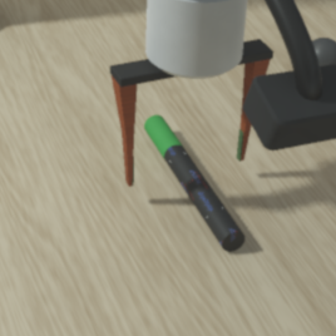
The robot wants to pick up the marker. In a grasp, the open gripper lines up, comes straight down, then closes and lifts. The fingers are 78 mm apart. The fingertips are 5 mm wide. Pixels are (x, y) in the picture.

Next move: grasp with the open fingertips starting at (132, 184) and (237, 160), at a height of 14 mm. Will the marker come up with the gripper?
No
